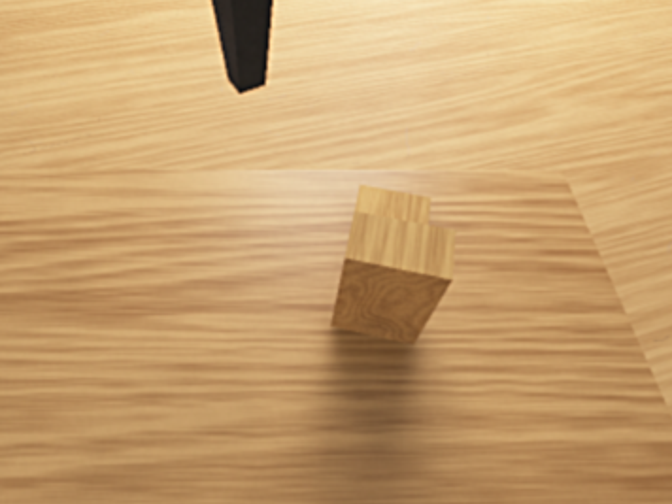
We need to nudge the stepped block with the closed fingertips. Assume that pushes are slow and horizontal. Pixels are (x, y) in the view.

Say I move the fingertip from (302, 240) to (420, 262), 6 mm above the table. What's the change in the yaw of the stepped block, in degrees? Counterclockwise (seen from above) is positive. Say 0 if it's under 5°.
-59
